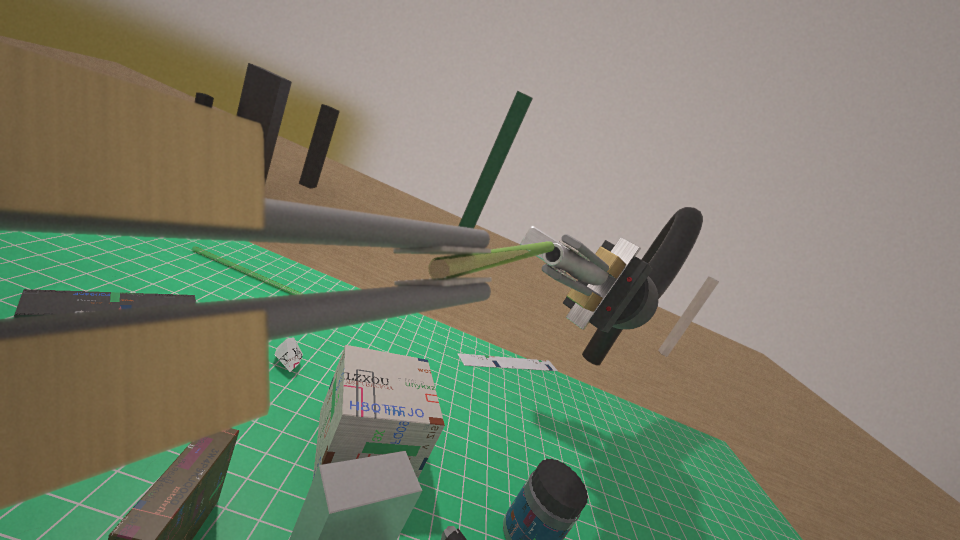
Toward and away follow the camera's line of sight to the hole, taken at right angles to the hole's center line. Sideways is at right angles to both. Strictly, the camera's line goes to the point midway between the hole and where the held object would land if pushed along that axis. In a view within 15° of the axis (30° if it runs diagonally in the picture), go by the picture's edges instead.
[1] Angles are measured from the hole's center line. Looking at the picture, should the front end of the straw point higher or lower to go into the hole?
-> lower
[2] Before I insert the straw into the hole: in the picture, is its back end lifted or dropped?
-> Dropped
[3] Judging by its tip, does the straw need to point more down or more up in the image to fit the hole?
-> down
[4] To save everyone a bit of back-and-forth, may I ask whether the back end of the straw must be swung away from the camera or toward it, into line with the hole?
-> Away
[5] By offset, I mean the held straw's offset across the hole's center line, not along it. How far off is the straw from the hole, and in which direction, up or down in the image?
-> 3.7 mm up
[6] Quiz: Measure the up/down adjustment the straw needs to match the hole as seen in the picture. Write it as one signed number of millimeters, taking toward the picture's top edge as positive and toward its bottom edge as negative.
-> -3.7 mm
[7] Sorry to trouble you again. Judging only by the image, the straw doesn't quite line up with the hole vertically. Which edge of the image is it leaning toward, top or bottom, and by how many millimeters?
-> Top, 3.7 mm
